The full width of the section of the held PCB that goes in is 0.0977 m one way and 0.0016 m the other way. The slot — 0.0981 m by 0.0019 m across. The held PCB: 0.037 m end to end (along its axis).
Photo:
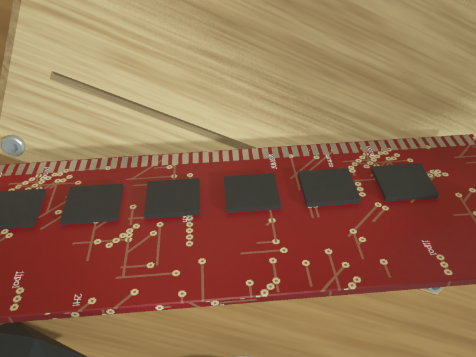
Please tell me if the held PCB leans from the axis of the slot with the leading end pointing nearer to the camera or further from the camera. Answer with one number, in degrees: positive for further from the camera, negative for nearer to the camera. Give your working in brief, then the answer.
If it were straight, the held PCB would be seen about 31° from end-on
It's seen about 36° from end-on
Its tail end leans 36 - 31 = 5° further from the camera, so its leading end points nearer to the camera
Final answer: -5
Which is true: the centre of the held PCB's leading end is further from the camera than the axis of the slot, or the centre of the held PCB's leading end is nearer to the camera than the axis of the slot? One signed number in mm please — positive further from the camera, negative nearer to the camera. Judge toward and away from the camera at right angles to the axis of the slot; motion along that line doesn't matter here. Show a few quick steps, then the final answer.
Leading end at (239, 151), slot at (272, 157)
Gap along the axis ≈ 7.5 mm
Pushed straight in, it lands at (238, 133)
Its miss has a component of 26.6 px nearer to the camera
Scale that way ≈ 3.9 px/mm
Offset = 26.6 / 3.9 = 6.8 mm
Final answer: -6.8
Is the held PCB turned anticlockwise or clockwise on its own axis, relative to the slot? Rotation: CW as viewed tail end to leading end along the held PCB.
anticlockwise
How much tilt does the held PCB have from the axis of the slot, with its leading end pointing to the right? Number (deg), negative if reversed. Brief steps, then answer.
Leading end at (239, 151)
30 mm back along its center line: (253, 262)
If it were straight, that would be at (242, 253)
The difference has a component of 10.1 px to the right
At about 6.44 px/mm, that's 10.1 / 6.44 = 1.6 mm
Its tail end leans asin(1.6 / 30) = 3° that way, so its leading end points to the left
Final answer: -3
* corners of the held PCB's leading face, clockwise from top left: (5, 163), (460, 134), (458, 140), (8, 170)
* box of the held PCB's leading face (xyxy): [5, 134, 460, 170]
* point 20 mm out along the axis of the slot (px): (279, 213)
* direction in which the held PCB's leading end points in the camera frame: [-0.09, -0.64, 0.77]
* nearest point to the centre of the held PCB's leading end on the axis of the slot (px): (274, 176)
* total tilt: 5 degrees
